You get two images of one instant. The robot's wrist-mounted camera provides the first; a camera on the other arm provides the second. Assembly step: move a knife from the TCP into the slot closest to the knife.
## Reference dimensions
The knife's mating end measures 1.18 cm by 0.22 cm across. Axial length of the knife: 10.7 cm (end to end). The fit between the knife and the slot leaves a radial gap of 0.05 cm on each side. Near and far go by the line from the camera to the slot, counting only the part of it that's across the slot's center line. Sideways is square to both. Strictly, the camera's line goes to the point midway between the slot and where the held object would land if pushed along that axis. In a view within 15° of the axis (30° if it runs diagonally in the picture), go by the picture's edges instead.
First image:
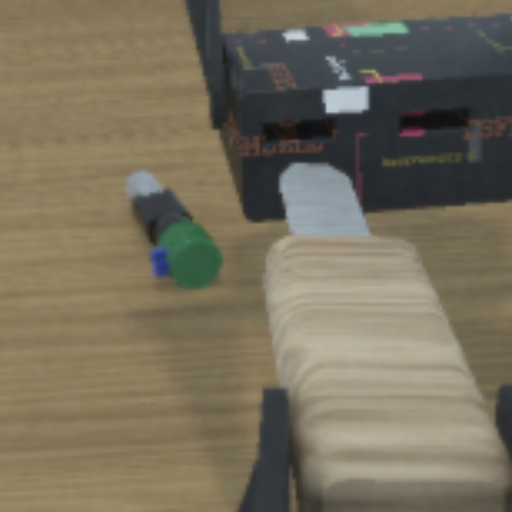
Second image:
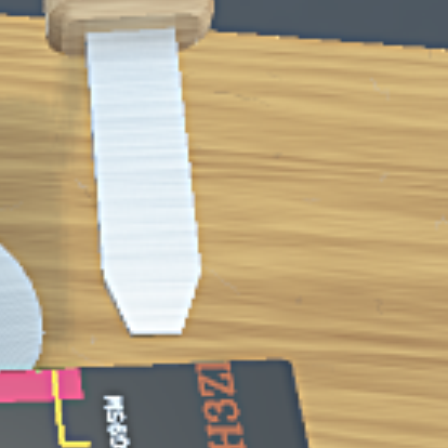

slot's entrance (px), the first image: [300, 132]
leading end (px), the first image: [310, 166]
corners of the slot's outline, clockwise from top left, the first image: [265, 127], [333, 121], [334, 138], [266, 143]
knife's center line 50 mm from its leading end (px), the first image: [343, 281]
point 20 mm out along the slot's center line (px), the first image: [318, 166]
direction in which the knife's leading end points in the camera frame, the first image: [-0.04, -0.36, 0.93]
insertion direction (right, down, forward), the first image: [-0.10, -0.35, 0.93]
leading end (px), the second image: [155, 334]
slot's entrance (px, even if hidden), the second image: [176, 391]
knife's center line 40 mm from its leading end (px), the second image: [132, 69]
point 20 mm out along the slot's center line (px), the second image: [152, 242]
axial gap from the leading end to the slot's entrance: 9.1 mm
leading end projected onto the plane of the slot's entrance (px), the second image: [166, 403]
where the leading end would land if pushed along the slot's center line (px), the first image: [302, 151]

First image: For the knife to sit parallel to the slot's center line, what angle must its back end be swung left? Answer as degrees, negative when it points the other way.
-3

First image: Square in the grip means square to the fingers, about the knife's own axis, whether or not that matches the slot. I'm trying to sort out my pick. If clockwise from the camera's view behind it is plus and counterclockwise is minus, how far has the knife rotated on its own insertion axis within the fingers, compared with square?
5°

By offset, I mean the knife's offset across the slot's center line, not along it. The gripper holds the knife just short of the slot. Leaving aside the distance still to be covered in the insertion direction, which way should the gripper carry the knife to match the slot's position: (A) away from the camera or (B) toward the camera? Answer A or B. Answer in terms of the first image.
B

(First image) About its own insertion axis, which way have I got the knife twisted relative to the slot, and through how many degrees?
Clockwise, through 5 degrees.

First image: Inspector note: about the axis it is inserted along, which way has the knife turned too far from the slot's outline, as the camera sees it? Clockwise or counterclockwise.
clockwise

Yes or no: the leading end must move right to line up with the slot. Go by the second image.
yes

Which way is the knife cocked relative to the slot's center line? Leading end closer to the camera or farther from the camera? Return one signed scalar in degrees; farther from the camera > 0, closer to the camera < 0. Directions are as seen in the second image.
-1
